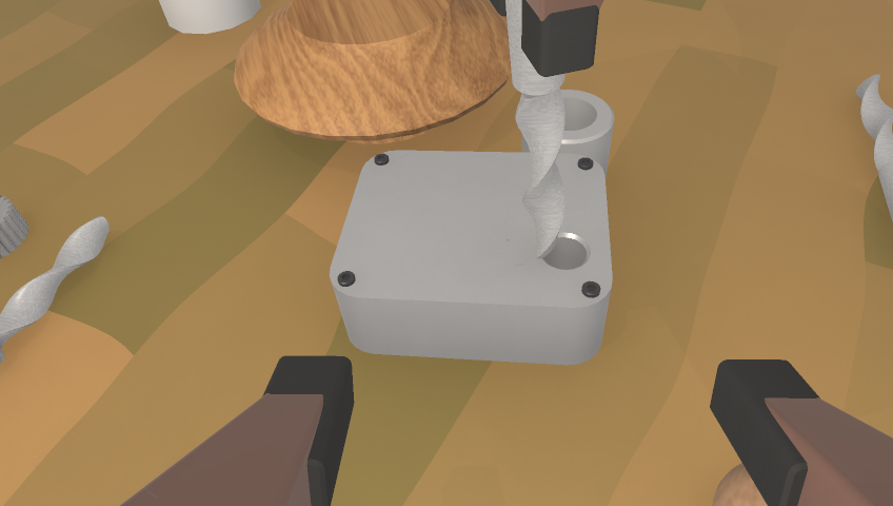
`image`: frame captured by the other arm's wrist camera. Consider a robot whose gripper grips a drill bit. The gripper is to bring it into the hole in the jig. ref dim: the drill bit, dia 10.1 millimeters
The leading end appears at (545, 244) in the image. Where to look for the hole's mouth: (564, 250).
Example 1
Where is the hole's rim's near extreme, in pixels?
(563, 266)
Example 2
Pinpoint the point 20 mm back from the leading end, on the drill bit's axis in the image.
(543, 191)
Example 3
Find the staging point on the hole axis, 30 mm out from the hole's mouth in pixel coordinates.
(572, 160)
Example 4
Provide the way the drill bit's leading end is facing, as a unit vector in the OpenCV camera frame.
[0.14, 0.61, 0.78]
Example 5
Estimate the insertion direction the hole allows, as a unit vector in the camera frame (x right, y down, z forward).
[0.06, 0.68, 0.73]
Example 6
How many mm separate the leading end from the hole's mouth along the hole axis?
4.3 mm
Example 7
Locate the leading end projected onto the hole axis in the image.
(565, 239)
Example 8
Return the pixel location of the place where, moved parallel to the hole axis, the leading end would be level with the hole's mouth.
(545, 256)
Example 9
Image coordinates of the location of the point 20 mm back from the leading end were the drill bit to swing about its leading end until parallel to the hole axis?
(549, 185)
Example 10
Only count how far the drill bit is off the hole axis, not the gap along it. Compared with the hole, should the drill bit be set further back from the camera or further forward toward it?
Further back
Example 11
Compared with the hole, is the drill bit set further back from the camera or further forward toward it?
Further forward
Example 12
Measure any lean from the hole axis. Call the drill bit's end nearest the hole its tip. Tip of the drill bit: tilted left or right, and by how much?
Right by 4°
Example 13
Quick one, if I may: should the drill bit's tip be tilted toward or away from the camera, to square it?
Toward
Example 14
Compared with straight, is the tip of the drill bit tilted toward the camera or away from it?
The tip is tilted 6° away from the camera.
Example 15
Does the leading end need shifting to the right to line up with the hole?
yes
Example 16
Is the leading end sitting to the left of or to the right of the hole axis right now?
left
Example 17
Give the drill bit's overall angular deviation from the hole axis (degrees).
7
